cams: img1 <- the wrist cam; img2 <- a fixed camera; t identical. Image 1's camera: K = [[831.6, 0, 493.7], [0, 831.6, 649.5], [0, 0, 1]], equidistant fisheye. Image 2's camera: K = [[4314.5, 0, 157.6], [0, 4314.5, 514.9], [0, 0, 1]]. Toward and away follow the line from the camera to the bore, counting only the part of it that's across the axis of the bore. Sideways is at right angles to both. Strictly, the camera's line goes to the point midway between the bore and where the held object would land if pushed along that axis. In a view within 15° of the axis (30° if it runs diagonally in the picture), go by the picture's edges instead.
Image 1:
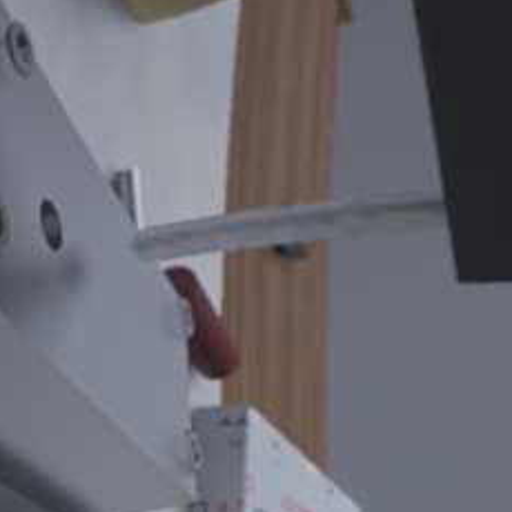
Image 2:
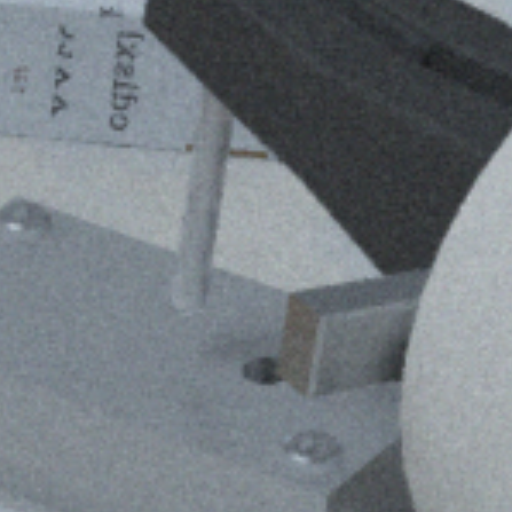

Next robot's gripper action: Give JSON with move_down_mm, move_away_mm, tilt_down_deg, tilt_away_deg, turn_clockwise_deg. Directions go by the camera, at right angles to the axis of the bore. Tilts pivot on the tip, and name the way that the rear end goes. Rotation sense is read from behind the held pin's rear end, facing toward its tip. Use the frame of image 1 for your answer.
{"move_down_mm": -5.0, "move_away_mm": -8.7, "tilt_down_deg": -5, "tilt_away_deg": 9, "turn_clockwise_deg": 0}

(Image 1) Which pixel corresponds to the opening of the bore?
[51, 224]

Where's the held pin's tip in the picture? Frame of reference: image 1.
[130, 248]

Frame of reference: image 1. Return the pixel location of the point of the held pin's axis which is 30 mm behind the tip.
[400, 213]

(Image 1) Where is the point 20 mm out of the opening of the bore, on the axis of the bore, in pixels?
[240, 172]

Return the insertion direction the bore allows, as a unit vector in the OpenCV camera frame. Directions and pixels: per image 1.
[-0.98, 0.17, -0.05]

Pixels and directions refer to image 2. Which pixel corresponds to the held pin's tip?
[186, 314]

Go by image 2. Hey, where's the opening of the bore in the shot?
[266, 371]

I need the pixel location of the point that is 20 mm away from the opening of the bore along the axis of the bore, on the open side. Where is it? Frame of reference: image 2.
[266, 220]

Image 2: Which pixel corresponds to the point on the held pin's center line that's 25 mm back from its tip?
[216, 115]

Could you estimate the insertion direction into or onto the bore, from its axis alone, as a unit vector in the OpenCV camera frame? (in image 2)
[0.02, 0.82, 0.57]

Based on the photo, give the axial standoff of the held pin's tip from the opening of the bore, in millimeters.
5.2 mm

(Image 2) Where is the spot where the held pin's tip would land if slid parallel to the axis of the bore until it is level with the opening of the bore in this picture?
[187, 352]

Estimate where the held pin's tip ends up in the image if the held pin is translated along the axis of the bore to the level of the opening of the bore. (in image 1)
[88, 260]

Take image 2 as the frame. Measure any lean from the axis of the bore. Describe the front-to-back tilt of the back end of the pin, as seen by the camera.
Leaning away from the camera
